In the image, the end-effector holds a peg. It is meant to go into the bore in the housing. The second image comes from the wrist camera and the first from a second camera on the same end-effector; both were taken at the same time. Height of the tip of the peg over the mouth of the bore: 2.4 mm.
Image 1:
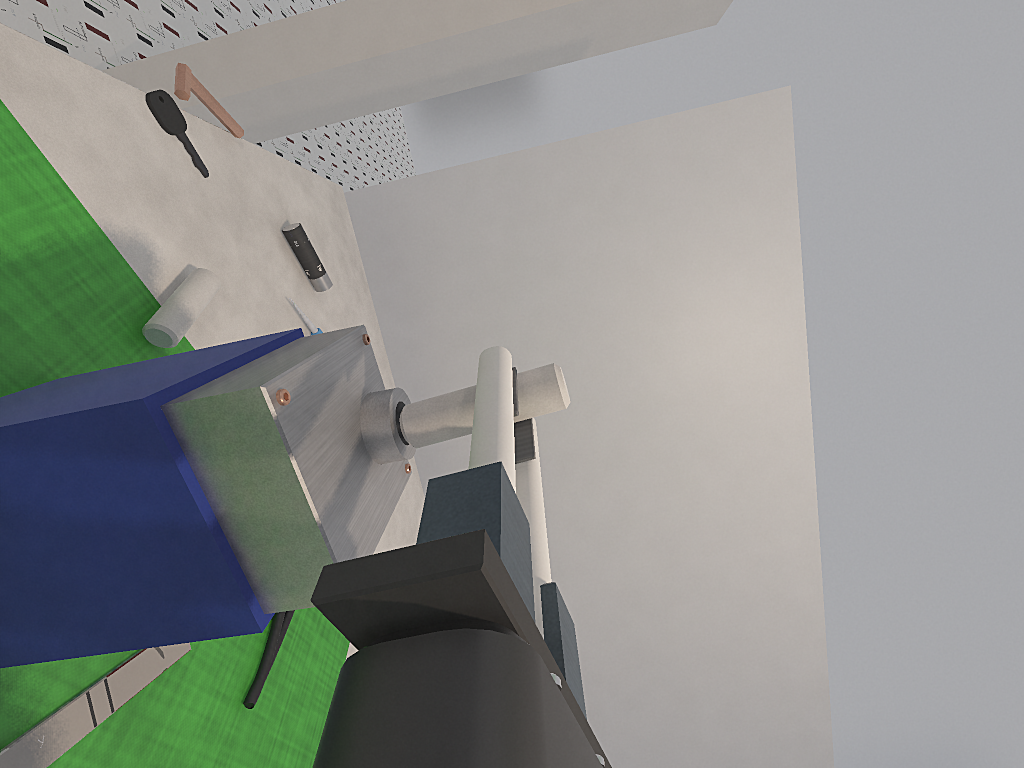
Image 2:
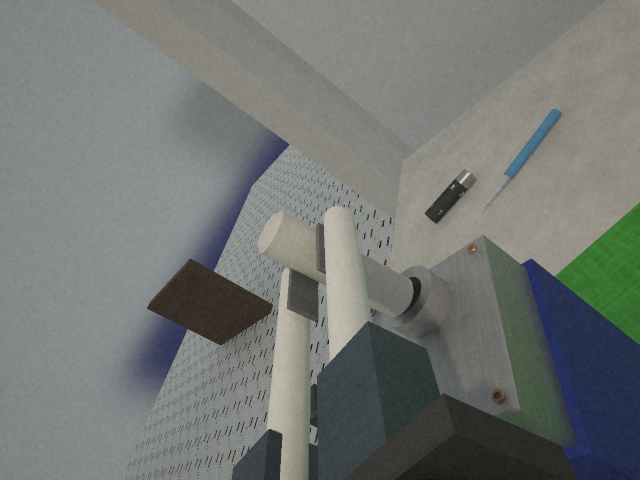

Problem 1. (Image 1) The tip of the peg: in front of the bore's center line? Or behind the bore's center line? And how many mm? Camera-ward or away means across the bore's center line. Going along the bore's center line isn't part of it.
in front, 3.5 mm
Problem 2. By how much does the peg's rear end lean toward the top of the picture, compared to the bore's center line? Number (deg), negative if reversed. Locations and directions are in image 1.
5
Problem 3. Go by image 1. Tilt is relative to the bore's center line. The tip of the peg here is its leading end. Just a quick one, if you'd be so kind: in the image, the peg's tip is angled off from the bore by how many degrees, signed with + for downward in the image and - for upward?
+5°
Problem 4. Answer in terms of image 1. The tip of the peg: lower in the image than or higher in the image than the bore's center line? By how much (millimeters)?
lower, 2.0 mm
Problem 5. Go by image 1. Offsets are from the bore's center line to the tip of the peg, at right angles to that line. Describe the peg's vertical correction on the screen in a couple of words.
Move it up
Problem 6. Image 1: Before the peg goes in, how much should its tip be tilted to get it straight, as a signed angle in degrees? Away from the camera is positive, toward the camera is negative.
-3°
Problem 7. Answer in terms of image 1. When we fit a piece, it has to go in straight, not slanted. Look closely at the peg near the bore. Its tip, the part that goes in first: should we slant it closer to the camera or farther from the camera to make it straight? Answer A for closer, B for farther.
A
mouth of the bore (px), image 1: (404, 423)
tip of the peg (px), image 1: (407, 427)
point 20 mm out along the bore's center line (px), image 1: (451, 414)
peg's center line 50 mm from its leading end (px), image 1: (528, 394)
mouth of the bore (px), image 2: (405, 295)
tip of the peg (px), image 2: (402, 299)
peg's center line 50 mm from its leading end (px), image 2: (299, 246)
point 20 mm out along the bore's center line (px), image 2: (370, 272)
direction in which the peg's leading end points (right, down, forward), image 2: [0.85, 0.44, 0.30]
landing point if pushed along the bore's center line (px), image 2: (406, 302)
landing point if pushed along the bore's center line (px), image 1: (402, 428)
